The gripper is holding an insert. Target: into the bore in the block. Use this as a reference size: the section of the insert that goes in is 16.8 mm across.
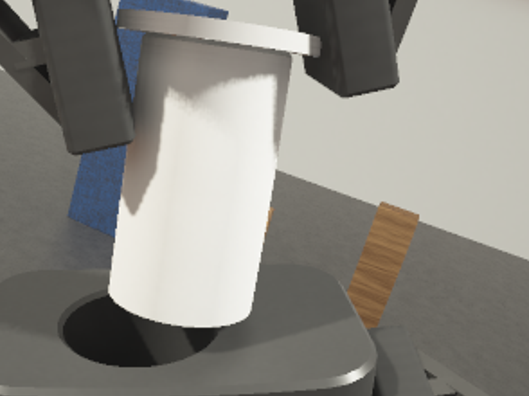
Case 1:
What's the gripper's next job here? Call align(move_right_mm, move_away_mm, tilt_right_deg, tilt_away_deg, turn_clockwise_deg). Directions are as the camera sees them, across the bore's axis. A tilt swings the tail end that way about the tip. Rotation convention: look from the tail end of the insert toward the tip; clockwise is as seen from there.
align(-5.0, 0.0, -9, -7, 0)
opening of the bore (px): (138, 322)
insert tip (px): (180, 297)
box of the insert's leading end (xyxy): [109, 272, 250, 327]
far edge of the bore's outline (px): (139, 287)
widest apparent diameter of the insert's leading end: 142 px
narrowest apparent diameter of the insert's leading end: 51 px
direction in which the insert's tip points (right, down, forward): [-0.14, 0.98, 0.11]
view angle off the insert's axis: 69 deg
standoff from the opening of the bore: 3.2 mm
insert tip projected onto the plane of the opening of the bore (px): (180, 320)
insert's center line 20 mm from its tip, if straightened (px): (177, 132)
